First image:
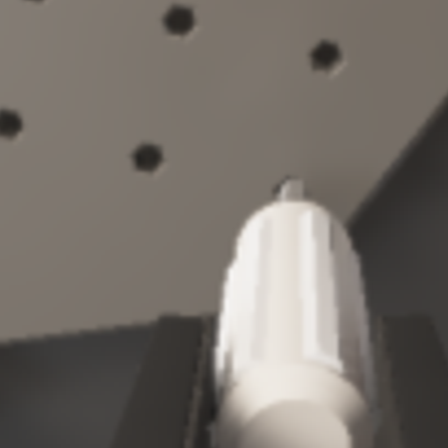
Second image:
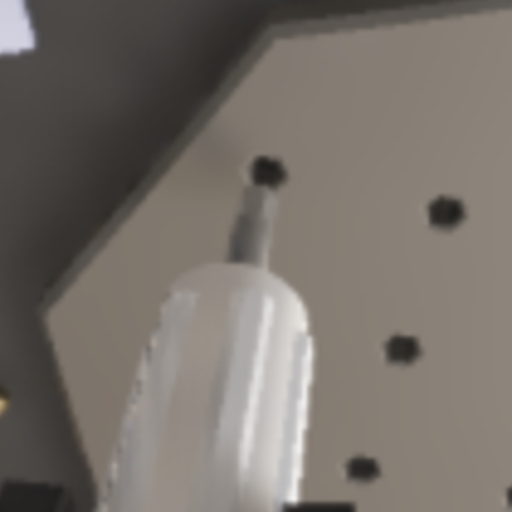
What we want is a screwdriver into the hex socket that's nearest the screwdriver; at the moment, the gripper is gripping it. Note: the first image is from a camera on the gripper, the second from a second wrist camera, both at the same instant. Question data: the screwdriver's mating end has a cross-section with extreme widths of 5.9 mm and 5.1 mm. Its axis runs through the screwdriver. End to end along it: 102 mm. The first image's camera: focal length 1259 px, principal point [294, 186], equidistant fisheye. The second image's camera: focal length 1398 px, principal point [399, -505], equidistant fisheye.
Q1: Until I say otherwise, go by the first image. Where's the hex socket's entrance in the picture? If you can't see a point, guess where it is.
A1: [291, 194]
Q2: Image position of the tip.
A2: [294, 193]
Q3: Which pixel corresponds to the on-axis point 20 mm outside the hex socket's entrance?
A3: [291, 226]
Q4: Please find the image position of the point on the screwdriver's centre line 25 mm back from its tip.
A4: [294, 235]
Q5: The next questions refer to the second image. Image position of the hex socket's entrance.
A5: [264, 173]
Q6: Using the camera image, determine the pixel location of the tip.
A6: [258, 198]
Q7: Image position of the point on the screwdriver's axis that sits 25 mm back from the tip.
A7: [241, 281]
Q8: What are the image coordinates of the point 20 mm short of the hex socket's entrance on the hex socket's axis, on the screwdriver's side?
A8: [252, 235]
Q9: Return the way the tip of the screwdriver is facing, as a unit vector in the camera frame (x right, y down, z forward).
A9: [0.00, 0.00, 1.00]
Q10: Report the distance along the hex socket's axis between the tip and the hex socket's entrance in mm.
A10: 5.2 mm
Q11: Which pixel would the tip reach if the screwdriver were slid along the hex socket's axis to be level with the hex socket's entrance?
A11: [261, 183]
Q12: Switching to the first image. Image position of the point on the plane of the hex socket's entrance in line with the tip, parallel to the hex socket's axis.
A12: [294, 185]
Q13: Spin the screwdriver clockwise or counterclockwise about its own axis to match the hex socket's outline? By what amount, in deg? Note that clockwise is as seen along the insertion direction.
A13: Can't tell exactly from this view: somewhere between 23° clockwise and 13° counterclockwise. A closer look or another angle would help.
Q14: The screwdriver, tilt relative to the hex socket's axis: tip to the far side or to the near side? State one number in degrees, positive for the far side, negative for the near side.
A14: 0
